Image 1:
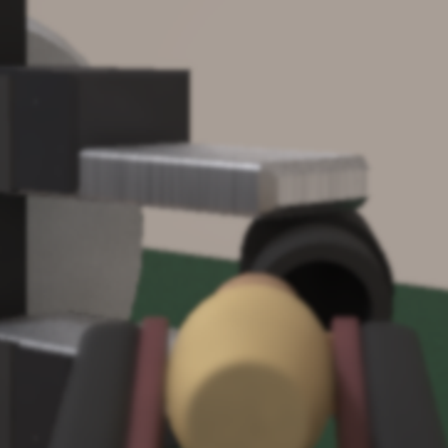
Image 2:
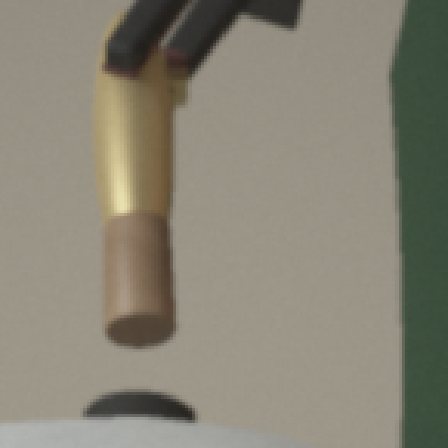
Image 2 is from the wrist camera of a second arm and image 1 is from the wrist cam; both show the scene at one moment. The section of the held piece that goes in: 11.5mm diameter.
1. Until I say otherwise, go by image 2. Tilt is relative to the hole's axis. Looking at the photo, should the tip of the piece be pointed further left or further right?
It should be pointed further left.

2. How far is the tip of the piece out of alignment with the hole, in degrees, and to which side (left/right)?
4 degrees, right

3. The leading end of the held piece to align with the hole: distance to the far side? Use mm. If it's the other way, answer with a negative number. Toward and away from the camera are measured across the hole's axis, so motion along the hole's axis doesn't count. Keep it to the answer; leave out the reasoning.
8.1

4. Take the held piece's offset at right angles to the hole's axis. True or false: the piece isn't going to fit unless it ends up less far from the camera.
False
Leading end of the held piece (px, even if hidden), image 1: (255, 321)
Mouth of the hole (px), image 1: (320, 311)
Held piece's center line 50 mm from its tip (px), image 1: (250, 376)
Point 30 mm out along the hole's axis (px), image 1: (330, 355)
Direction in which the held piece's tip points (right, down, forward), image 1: [-0.05, 0.00, 1.00]
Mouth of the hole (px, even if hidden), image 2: (140, 414)
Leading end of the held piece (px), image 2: (140, 331)
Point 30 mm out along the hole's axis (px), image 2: (146, 262)
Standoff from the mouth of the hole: 10.7 mm
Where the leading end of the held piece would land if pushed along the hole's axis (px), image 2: (137, 392)
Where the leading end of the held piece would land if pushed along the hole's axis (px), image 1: (255, 307)

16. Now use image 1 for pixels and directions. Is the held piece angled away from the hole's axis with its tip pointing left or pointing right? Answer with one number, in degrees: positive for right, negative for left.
0
